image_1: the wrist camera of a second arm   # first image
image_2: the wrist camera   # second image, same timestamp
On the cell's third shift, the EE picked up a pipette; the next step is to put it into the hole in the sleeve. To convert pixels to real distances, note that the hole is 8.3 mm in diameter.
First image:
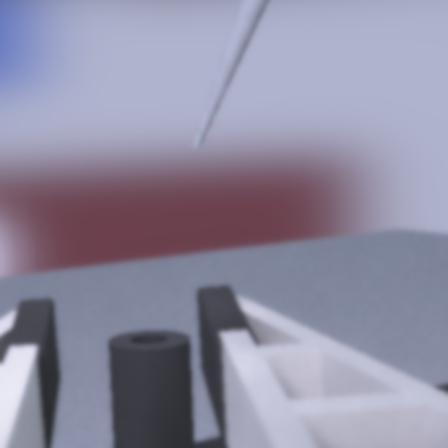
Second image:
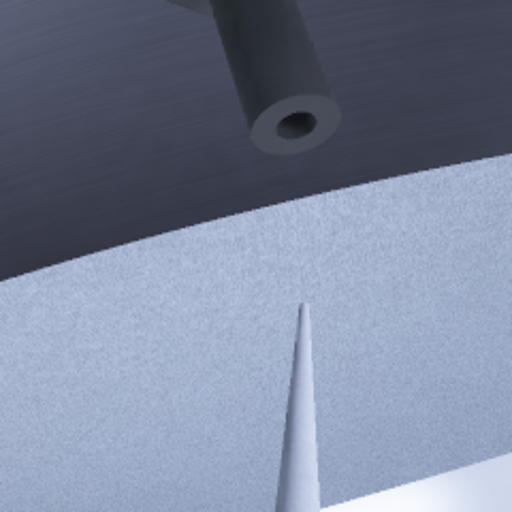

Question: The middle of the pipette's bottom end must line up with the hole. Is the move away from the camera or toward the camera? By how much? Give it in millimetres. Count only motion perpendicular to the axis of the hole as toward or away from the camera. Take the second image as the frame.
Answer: 8 mm away
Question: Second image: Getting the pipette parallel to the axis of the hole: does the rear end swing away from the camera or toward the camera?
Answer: away
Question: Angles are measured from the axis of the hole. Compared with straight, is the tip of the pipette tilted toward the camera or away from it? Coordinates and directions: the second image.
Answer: The tip is tilted 21.1° away from the camera.
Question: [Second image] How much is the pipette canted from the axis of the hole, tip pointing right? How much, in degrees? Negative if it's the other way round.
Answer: 13.1
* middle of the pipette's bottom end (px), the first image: [195, 147]
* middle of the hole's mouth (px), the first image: [149, 339]
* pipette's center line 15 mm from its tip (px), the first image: [222, 81]
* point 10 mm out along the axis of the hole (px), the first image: [147, 294]
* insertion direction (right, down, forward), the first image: [0.05, 0.99, 0.11]
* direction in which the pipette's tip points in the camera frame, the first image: [-0.35, 0.90, 0.25]
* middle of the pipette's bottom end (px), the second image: [304, 305]
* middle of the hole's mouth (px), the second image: [296, 125]
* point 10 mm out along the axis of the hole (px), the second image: [310, 164]
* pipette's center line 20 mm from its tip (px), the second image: [300, 404]
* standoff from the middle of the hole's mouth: 42 mm
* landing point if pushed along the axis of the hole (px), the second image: [245, 115]
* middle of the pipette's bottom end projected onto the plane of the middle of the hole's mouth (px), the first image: [203, 338]
